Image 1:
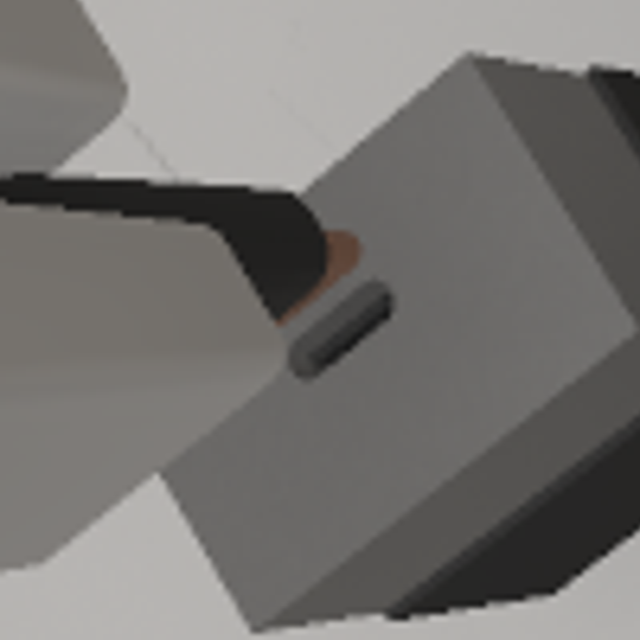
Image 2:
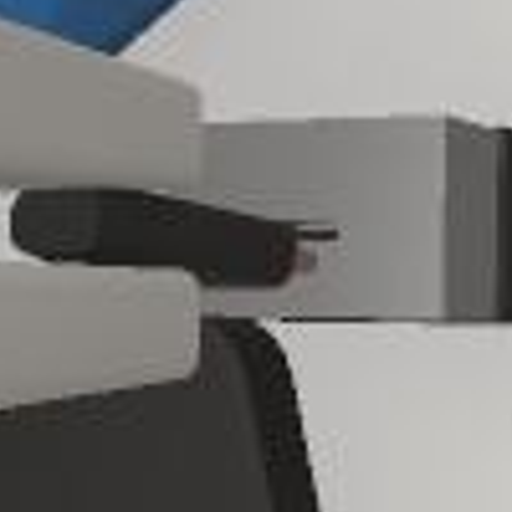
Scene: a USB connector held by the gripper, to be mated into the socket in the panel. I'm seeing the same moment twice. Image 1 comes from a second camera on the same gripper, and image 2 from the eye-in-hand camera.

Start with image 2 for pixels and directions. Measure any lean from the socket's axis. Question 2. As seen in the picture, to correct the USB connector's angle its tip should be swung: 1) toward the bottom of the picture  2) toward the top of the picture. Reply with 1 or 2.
2

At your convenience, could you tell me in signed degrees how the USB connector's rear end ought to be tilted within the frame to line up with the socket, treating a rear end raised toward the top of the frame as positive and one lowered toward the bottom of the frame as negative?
-3°

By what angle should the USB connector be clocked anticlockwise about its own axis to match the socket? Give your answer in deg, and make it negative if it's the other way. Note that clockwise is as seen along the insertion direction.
0

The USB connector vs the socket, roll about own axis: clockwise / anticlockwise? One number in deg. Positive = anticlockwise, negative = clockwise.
0

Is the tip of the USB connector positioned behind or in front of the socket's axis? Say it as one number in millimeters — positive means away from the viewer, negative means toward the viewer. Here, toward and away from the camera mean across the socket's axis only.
1

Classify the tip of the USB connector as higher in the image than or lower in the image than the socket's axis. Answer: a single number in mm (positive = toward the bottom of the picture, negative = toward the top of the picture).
3

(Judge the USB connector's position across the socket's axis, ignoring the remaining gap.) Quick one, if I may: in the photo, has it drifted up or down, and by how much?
Down, 3 mm

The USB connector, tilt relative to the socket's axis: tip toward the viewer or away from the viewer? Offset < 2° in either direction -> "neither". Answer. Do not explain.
toward

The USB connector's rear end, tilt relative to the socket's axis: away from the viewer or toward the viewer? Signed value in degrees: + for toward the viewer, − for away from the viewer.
-3

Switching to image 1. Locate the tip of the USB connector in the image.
[309, 280]

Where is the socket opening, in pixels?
[340, 330]

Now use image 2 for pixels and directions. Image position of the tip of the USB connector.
[283, 262]

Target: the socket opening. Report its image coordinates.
[299, 233]

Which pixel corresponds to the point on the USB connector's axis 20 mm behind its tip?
[168, 241]

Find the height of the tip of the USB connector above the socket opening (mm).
2 mm

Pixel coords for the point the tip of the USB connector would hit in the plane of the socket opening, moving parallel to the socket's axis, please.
[291, 263]

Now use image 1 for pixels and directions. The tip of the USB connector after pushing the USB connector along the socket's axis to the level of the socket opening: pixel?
[326, 280]
